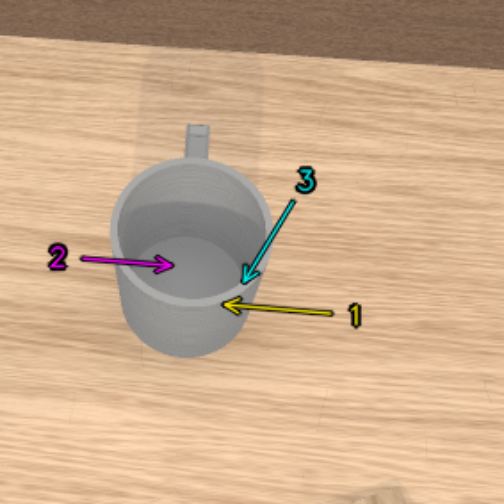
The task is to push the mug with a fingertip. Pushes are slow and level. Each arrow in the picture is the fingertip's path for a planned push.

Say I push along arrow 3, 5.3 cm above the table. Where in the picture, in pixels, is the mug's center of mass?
(188, 257)

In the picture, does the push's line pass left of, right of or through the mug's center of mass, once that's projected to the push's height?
Right of it

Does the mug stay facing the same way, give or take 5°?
No.
